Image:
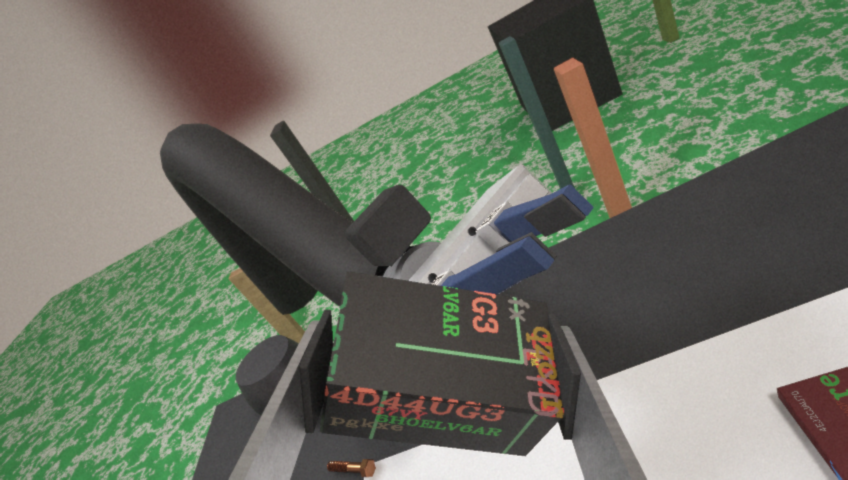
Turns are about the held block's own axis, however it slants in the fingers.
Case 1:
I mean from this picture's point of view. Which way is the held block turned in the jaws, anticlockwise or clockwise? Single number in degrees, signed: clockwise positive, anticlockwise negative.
+12

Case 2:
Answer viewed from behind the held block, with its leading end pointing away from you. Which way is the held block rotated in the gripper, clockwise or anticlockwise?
Clockwise

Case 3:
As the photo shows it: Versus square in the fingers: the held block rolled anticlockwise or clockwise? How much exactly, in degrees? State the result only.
12 degrees clockwise

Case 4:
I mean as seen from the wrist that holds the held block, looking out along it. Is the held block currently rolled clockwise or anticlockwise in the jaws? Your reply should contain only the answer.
Clockwise
